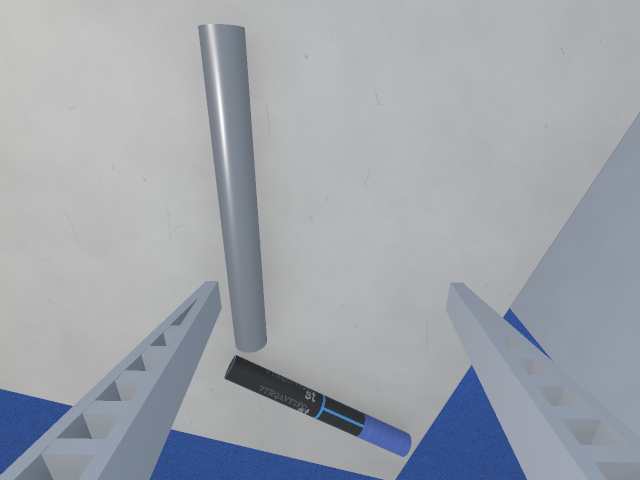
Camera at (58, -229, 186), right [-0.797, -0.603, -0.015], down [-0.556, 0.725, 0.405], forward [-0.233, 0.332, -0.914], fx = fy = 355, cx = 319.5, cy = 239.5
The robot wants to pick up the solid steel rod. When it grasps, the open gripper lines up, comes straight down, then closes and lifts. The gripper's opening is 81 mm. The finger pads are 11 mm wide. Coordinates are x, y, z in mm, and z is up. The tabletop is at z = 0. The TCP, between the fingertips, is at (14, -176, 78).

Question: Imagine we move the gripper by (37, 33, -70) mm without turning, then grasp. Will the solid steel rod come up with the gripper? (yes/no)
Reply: yes
